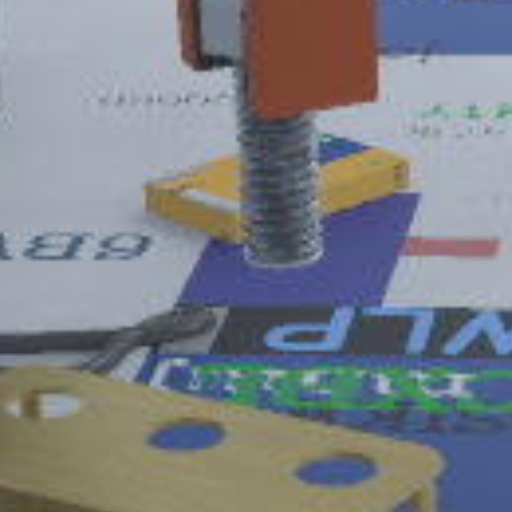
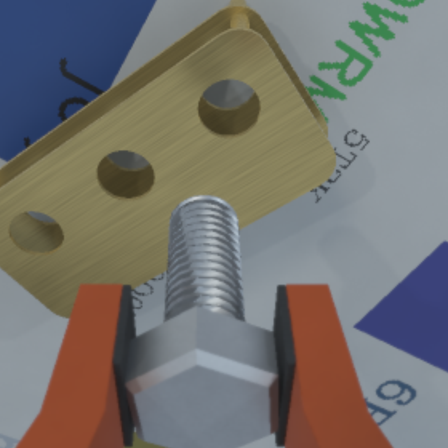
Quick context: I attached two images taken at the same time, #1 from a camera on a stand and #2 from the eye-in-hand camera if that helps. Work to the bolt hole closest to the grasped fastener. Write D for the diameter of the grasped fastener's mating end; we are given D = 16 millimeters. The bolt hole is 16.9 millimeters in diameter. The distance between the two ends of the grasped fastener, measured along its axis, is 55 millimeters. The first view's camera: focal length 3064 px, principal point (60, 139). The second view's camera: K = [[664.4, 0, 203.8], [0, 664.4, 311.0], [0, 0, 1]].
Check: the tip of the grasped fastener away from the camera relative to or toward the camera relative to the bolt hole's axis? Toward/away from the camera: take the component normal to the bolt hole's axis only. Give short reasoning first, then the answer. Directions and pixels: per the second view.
The second view: leading end at (204, 222), bolt hole at (229, 109)
The first view: leading end at (283, 255), bolt hole at (335, 468)
Let g be the gap along the axis, d the offset away from the second view's camera, and s the offset to the right in the second view
s ≈ -6.9 mm
In the second view it looks 24.1 mm out along the axis: 0.44 g + 0.9 d + 0.04 s = 24.1
In the first view it looks 41.3 mm out along the axis: 0.91 g - 0.17 d - 0.38 s = 41.3
Solving: g = 43.6 mm, d = 5.8 mm
Answer: Away
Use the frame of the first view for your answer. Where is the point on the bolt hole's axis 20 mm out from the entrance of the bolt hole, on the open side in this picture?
(331, 374)
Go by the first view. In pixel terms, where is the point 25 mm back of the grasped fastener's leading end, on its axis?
(276, 132)
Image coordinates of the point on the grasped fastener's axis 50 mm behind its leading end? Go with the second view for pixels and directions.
(204, 392)
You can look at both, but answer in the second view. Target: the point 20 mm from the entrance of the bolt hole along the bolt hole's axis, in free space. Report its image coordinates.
(231, 146)
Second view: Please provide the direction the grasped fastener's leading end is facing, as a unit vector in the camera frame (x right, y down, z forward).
[0.00, -0.68, 0.73]
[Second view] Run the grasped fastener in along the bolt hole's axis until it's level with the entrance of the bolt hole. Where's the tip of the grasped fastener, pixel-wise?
(204, 130)
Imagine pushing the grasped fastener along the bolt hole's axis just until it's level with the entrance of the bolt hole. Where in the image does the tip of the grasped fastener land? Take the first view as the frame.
(294, 462)
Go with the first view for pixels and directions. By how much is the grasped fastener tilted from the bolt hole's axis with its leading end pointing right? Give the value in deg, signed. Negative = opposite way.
0
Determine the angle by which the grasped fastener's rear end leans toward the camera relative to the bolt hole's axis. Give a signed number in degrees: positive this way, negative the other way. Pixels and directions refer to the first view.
0
